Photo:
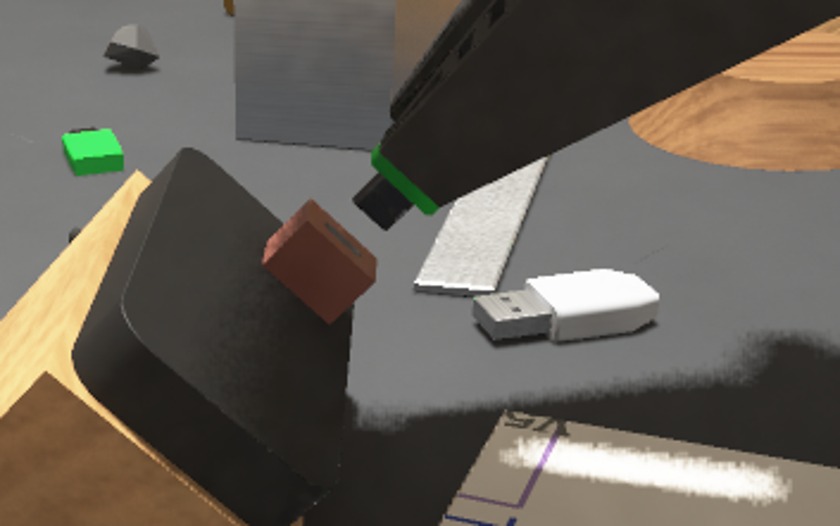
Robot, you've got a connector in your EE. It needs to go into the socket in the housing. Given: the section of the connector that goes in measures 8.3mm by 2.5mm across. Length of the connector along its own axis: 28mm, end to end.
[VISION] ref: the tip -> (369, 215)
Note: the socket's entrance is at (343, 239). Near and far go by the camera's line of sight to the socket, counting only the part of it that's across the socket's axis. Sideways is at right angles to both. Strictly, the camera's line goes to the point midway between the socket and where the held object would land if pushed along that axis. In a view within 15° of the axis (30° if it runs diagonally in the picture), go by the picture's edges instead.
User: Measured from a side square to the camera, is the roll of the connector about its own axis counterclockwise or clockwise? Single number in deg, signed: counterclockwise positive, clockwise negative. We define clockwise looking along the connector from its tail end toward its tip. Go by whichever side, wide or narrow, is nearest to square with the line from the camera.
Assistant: +14
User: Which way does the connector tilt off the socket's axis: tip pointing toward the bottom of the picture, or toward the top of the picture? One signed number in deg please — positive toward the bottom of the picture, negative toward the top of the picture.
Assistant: 0
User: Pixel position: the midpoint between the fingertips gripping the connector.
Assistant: (415, 152)
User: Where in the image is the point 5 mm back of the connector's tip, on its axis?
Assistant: (390, 194)
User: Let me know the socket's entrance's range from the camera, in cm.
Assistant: 25.5 cm
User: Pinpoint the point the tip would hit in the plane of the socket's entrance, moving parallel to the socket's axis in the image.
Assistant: (343, 239)
